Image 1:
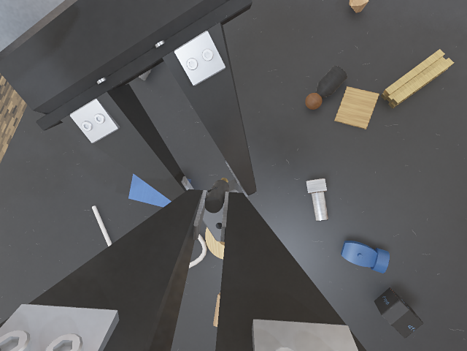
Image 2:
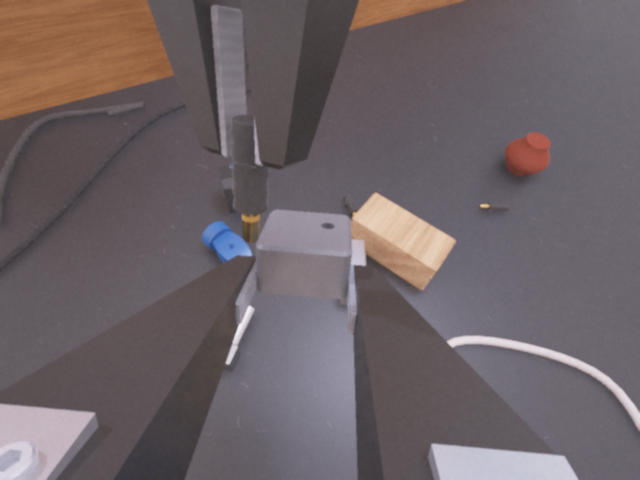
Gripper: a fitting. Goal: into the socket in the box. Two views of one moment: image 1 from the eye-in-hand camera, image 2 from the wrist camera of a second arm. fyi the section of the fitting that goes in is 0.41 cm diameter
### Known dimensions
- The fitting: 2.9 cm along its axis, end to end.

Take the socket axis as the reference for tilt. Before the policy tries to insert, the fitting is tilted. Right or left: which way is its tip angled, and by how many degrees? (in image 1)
Right, 6 degrees

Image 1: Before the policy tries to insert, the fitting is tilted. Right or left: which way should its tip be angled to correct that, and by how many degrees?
Left, 6 degrees

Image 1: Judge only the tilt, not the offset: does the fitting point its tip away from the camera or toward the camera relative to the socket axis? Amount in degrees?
away, 3°

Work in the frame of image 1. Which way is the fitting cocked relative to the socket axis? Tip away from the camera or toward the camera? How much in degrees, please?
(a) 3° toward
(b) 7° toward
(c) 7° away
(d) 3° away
d

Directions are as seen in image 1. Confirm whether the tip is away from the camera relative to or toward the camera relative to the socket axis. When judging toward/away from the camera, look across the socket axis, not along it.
toward

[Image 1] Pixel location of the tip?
(224, 181)

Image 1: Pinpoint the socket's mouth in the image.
(219, 225)

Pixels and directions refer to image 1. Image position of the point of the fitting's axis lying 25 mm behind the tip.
(214, 201)

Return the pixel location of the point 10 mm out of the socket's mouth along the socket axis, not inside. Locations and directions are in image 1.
(217, 235)

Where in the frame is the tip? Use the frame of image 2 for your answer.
(250, 238)

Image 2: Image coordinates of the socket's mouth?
(327, 225)

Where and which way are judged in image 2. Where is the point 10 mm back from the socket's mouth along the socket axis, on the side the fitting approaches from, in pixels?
(330, 197)

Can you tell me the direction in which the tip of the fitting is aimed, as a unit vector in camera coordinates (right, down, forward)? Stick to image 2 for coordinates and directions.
[-0.11, 0.83, 0.55]

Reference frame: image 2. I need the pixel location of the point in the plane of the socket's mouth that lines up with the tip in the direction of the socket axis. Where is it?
(251, 265)

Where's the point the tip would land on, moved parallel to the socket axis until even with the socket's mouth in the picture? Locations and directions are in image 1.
(225, 175)
